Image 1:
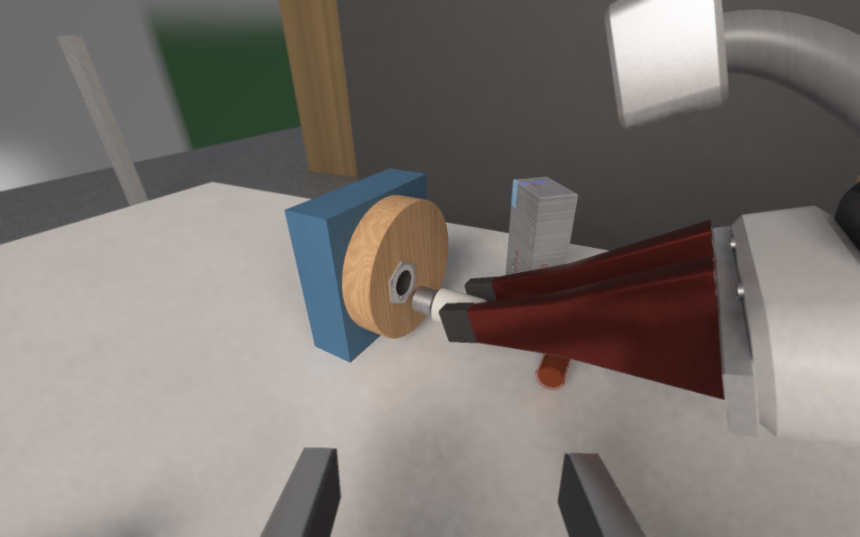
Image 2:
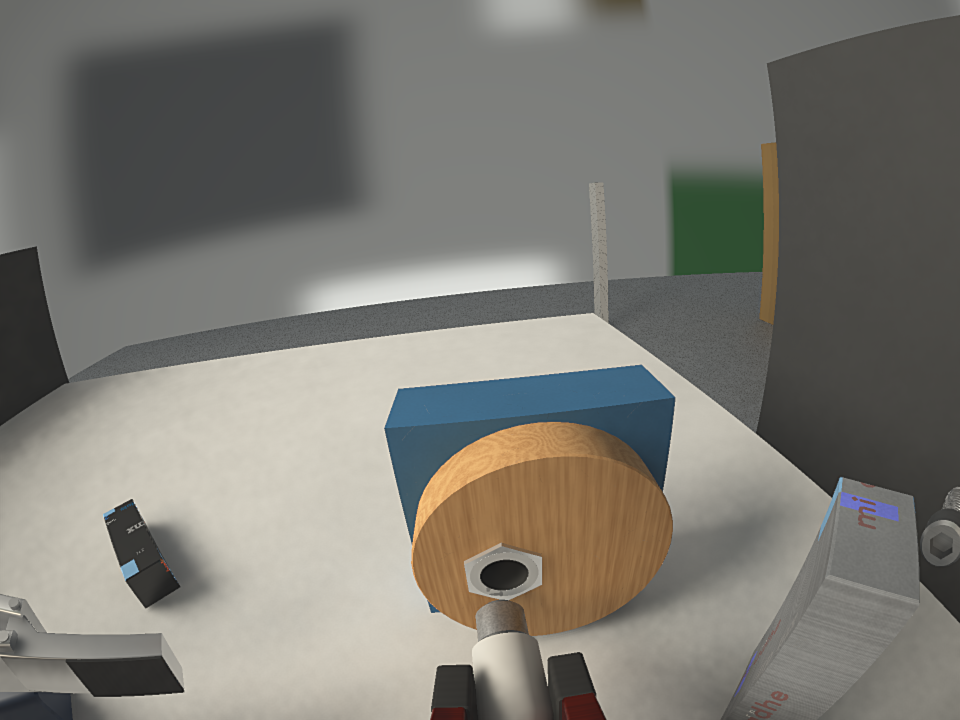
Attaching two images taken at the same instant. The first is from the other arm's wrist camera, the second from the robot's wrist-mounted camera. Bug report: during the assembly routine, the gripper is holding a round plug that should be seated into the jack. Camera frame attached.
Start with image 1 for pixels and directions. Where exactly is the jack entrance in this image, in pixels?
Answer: x=403, y=282
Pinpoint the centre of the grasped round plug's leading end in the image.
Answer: x=415, y=297
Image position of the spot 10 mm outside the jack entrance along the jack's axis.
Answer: x=419, y=287
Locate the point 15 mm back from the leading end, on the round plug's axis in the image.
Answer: x=441, y=305
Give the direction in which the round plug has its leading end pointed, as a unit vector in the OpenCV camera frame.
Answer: [-0.88, -0.23, 0.42]
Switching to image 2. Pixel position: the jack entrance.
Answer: x=504, y=575
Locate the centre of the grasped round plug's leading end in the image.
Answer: x=499, y=609
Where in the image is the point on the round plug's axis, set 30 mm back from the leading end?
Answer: x=513, y=701
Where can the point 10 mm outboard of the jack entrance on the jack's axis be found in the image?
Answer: x=507, y=601
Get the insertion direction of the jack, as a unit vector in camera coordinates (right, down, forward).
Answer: [-0.03, -0.34, 0.94]
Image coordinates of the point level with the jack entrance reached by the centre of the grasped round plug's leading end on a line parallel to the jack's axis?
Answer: x=497, y=586
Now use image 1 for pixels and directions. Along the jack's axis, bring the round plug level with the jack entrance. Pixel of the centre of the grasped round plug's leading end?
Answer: x=401, y=293
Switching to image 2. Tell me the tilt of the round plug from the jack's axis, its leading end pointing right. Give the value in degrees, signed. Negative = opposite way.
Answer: -3.0
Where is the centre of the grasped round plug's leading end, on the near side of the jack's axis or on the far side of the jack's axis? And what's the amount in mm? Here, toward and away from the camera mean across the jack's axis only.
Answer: far side, 5.0 mm
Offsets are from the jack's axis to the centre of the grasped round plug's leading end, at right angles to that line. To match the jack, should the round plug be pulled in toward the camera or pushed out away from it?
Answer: Pulled in
